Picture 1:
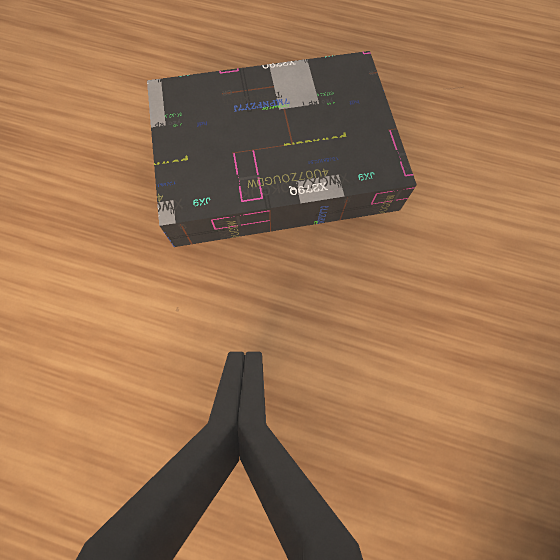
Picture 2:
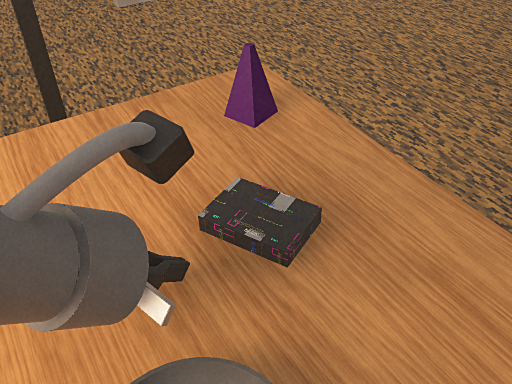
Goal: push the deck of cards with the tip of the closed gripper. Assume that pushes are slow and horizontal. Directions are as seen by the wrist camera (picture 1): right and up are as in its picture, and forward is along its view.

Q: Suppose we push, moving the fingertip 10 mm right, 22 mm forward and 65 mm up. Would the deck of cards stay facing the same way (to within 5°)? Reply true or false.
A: true
